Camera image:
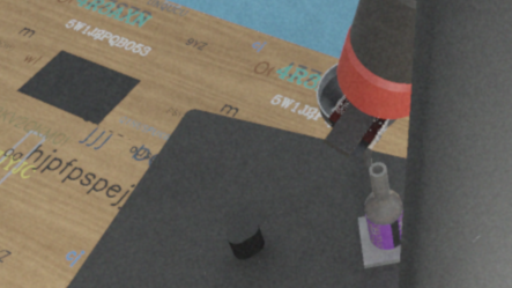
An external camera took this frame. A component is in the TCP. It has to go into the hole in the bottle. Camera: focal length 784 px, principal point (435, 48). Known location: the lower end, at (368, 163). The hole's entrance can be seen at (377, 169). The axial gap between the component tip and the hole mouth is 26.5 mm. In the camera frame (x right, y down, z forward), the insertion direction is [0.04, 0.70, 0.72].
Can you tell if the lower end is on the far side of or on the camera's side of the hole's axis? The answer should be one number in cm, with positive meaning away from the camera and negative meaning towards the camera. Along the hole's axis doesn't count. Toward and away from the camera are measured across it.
-1.2
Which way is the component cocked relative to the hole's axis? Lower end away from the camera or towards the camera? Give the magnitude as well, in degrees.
away, 5°
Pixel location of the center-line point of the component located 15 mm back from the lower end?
(366, 152)
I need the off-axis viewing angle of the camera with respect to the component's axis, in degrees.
32°
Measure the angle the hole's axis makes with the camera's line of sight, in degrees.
36°
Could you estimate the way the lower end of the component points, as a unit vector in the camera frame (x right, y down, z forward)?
[-0.01, 0.64, 0.77]
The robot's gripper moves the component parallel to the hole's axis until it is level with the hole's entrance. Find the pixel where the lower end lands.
(371, 183)
